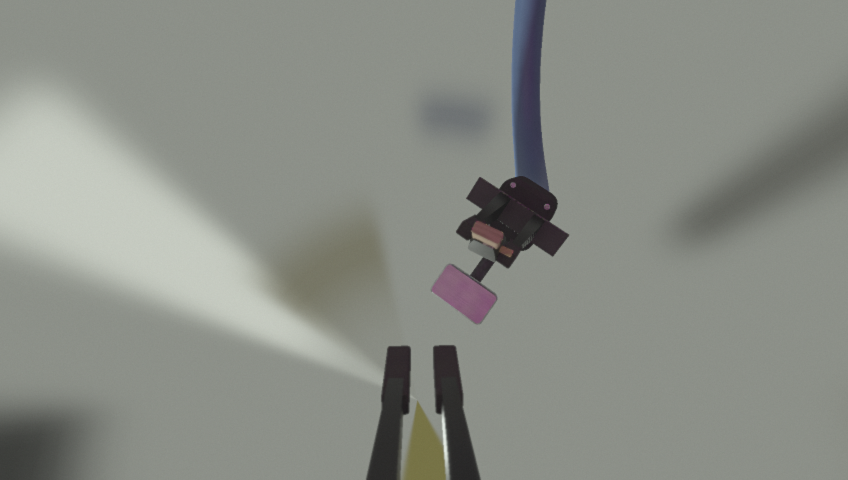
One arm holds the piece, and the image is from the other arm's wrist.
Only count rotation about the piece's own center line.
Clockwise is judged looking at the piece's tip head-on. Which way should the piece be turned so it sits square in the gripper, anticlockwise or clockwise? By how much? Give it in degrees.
9° clockwise
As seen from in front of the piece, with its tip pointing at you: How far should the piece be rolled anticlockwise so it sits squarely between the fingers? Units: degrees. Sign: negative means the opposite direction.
-9
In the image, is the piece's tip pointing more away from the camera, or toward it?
toward
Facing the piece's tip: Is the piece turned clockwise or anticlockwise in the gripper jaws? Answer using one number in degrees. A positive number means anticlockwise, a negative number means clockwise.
9
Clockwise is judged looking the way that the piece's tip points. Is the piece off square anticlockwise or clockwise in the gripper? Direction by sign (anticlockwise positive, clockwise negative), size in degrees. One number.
-9
